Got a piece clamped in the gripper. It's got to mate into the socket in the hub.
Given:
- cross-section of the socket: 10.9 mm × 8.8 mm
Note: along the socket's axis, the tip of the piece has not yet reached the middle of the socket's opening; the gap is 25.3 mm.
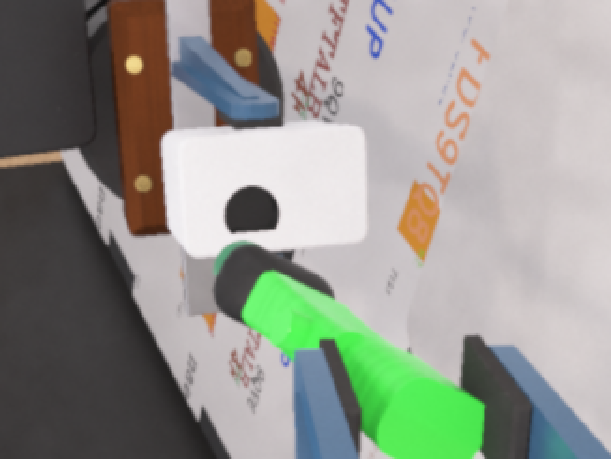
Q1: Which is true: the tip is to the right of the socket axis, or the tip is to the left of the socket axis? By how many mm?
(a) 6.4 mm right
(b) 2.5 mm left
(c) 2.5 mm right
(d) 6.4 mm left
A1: d
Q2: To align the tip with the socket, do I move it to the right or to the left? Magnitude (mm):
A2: 6.4 mm right
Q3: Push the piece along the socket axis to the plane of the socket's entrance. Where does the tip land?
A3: (218, 246)
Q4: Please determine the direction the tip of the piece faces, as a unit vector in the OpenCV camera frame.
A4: [-0.27, -0.34, 0.90]
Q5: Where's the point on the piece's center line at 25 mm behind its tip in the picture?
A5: (288, 308)
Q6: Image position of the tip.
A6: (240, 268)
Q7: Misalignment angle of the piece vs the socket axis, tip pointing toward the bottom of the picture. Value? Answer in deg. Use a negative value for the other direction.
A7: -4.3
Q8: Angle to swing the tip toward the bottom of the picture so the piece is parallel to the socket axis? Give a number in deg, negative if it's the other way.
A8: 4.3
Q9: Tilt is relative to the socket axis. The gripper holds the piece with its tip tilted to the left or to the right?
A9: The tip is tilted to the left.
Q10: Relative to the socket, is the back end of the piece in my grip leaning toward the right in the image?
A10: Yes
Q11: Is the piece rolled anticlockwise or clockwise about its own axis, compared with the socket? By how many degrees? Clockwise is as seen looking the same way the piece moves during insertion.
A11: 30.6° clockwise
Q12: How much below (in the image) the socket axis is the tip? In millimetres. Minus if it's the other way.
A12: 5.9
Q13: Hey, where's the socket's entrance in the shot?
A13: (251, 214)
